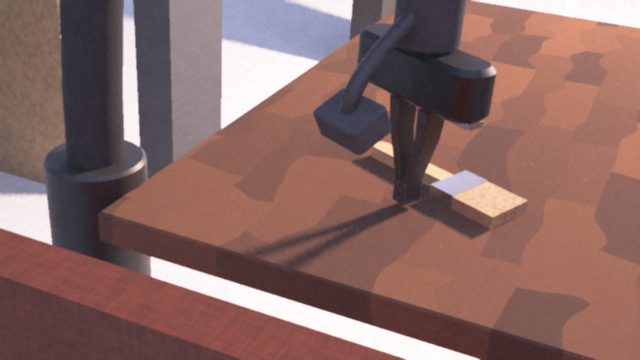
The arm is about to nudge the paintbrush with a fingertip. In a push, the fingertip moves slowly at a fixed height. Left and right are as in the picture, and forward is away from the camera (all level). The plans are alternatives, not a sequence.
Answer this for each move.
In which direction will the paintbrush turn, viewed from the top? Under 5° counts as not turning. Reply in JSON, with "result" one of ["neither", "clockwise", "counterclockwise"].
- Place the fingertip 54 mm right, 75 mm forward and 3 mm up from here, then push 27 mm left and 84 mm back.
{"result": "counterclockwise"}
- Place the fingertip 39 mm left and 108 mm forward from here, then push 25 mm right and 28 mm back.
{"result": "neither"}
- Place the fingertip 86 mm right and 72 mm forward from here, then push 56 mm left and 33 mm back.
{"result": "counterclockwise"}
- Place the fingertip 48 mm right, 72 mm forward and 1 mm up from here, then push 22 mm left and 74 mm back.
{"result": "counterclockwise"}
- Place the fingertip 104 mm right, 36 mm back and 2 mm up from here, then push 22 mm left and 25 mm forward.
{"result": "neither"}
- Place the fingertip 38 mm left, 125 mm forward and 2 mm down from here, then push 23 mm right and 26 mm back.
{"result": "neither"}
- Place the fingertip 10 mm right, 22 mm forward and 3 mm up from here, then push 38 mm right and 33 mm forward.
{"result": "clockwise"}
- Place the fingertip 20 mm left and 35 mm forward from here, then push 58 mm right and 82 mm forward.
{"result": "clockwise"}
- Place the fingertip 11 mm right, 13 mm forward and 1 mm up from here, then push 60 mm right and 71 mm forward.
{"result": "clockwise"}
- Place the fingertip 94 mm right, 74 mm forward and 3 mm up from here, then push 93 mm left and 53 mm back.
{"result": "counterclockwise"}
